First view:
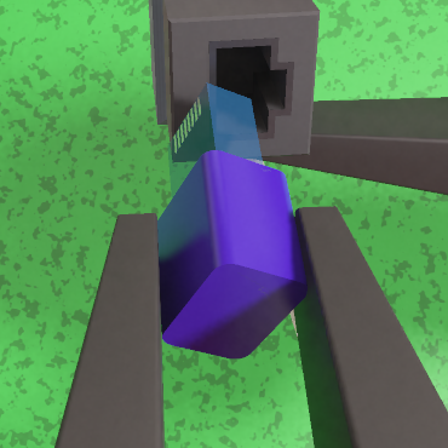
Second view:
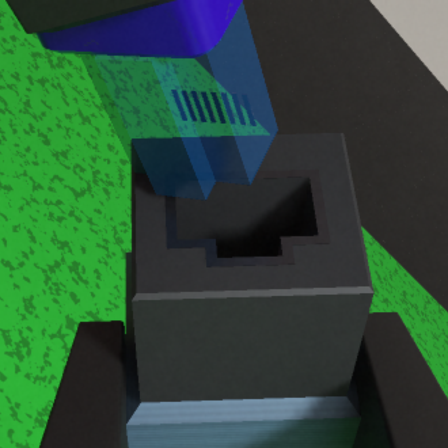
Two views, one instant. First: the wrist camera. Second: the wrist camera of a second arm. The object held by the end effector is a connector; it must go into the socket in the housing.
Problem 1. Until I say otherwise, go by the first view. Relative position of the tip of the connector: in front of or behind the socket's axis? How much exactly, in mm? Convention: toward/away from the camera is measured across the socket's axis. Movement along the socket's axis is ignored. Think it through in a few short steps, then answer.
The first view: tip at [207, 122], socket at [242, 91]
The second view: tip at [206, 153], socket at [245, 208]
Let g be the gap along the axis, d the offset away from the first view's camera, and s the offset to the right in the first view
s ≈ -5.6 mm
In the first view it looks 2.0 mm out along the axis: 0.38 g + 0.92 d + 0.06 s = 2.0
In the second view it looks 4.5 mm out along the axis: 0.71 g - 0.28 d - 0.65 s = 4.5
Solving: g = 1.9 mm, d = 1.8 mm
Answer: behind, 1.8 mm
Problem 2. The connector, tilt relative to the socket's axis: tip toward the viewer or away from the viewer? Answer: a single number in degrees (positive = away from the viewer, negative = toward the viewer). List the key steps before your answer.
If it were straight, the connector would be seen about 24° from end-on
It's seen about 40° from end-on
Its rear end leans 40 - 24 = 16° away from the viewer, so its tip points toward the viewer
Answer: -16
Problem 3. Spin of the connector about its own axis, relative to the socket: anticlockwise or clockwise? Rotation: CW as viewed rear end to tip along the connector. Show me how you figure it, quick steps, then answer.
Across its tip, its midline runs from [178, 111] to [236, 131]
Matched to the socket, that would run from [175, 123] to [240, 120]
So it's rolled about 27° clockwise
Answer: clockwise
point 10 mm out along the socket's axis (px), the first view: [253, 120]
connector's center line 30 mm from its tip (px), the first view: [230, 296]
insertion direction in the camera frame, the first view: [-0.04, -0.57, 0.82]
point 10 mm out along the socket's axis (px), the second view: [251, 116]
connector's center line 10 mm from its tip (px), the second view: [171, 61]
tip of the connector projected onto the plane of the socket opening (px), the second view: [205, 169]
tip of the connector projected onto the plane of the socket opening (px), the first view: [206, 116]
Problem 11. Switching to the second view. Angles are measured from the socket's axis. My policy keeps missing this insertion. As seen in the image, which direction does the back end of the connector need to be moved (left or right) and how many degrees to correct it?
Right, 17 degrees
